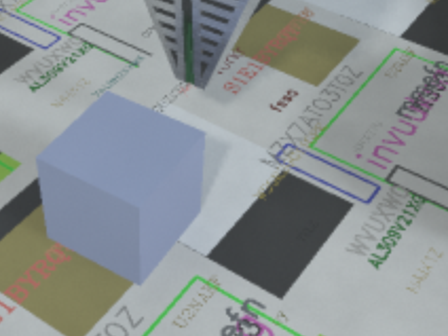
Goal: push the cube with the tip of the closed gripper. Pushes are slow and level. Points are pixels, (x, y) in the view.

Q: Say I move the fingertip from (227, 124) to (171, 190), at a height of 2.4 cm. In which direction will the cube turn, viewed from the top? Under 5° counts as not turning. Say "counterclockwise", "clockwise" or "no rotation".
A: clockwise
